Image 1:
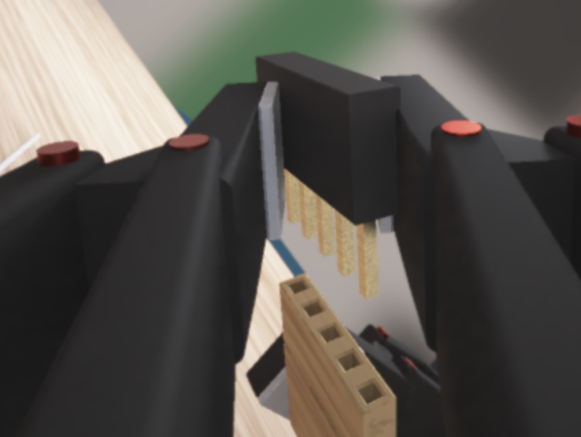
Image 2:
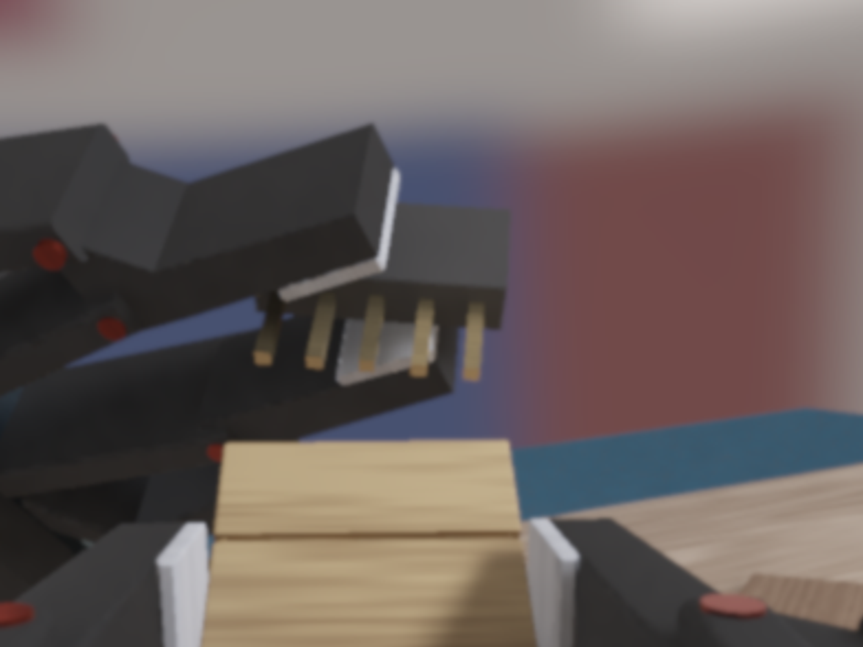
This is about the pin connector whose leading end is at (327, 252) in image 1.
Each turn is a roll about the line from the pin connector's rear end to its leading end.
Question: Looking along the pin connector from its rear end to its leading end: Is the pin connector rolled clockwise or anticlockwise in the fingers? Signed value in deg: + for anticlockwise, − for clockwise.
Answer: +25
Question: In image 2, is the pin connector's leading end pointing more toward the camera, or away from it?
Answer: Toward
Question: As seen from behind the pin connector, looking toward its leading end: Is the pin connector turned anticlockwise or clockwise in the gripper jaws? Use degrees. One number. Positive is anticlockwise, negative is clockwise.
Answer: +25
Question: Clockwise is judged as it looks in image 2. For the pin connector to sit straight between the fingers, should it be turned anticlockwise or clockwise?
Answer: Anticlockwise
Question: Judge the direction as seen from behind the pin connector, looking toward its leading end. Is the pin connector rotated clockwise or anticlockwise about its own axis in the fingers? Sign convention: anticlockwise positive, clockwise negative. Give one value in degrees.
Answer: +25
